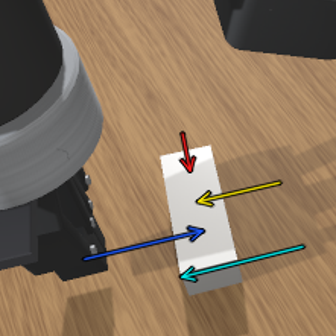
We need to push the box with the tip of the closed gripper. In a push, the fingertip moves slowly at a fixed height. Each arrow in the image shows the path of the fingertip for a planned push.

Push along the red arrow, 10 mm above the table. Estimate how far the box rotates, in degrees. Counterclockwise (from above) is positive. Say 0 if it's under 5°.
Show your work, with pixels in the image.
The push goes from (182, 133) to (190, 170).
In the image, it goes mostly down.
The center of mass is at (200, 217).
The push's line passes through the center of mass.
Pushing down, through the center of mass, slides it with almost no turn.
Answer: 0
